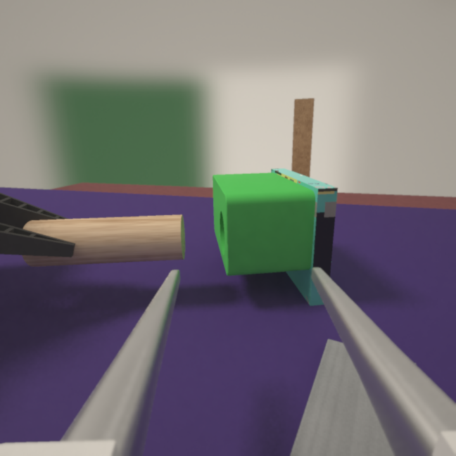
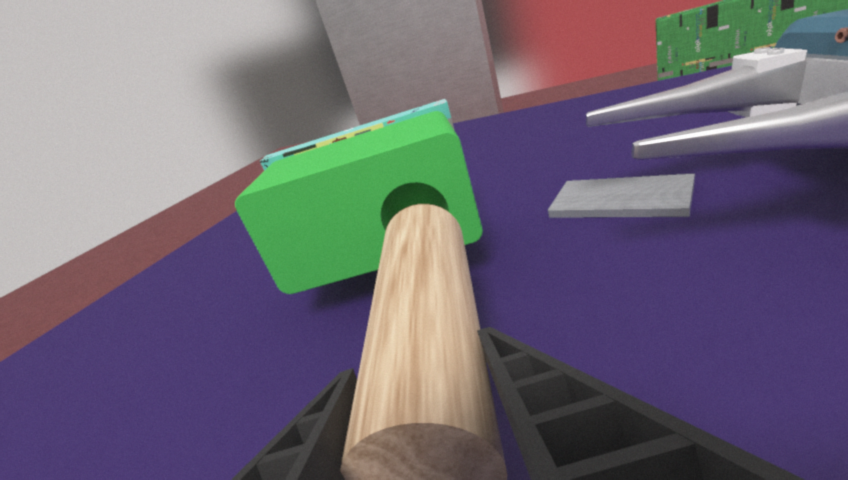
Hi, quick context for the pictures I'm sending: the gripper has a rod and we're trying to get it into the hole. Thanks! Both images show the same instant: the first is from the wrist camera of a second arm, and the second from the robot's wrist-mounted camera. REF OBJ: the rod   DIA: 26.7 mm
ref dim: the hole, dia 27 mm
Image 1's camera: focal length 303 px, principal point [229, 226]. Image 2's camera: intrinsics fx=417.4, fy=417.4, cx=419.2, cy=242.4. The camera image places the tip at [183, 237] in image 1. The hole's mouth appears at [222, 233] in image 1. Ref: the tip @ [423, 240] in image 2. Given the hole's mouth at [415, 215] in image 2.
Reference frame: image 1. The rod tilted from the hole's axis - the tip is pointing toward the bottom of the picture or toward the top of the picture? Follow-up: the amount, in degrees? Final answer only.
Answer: down, 1 deg
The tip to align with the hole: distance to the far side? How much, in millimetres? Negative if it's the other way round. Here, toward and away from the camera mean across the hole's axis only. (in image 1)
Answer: 2.0
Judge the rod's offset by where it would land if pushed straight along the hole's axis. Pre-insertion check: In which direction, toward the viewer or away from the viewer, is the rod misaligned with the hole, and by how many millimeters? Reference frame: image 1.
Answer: Toward the viewer, 2.0 mm
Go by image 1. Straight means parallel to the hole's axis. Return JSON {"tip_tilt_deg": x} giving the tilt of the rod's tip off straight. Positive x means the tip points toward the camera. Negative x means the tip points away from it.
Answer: {"tip_tilt_deg": 3}
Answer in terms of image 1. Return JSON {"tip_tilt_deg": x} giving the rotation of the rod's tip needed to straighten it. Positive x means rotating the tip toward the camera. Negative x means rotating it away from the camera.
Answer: {"tip_tilt_deg": -3}
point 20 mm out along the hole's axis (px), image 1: [189, 235]
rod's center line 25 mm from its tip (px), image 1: [140, 238]
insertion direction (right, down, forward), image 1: [0.99, -0.06, 0.12]
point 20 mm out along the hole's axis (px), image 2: [417, 236]
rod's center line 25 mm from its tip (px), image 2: [423, 279]
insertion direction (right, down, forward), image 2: [-0.05, -0.44, 0.90]
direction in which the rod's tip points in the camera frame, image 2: [0.01, -0.45, 0.89]
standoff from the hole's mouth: 23.6 mm
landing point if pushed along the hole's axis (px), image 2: [420, 214]
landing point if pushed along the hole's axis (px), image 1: [222, 234]
